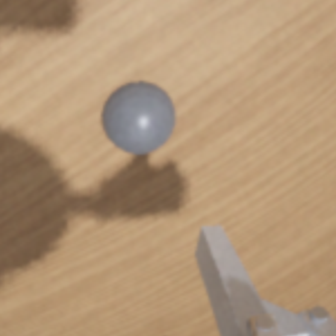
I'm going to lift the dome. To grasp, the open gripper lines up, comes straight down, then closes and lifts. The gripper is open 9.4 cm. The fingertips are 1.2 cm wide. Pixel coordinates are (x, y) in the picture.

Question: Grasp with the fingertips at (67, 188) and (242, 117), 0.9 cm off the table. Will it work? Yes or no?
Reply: No
